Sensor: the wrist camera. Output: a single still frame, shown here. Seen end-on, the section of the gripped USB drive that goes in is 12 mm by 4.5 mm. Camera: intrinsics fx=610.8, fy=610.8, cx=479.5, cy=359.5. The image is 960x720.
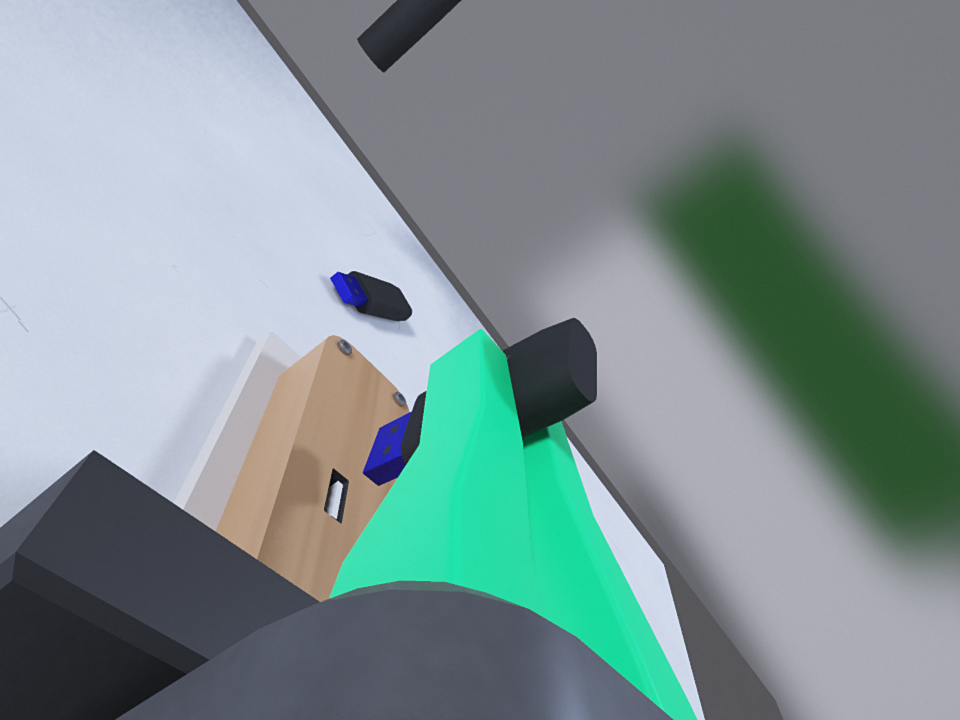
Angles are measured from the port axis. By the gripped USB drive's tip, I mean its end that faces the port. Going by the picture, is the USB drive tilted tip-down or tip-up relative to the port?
tip-up

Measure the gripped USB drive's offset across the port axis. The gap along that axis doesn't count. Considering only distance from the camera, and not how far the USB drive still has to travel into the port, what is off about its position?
It is too far from the camera

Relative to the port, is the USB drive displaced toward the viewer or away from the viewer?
Away from the viewer

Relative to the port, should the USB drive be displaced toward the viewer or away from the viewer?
Toward the viewer

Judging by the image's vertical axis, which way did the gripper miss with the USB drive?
Up

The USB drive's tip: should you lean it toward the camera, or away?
toward

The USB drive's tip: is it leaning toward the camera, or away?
away

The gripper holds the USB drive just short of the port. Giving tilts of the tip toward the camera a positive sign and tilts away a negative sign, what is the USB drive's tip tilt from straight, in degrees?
-14°
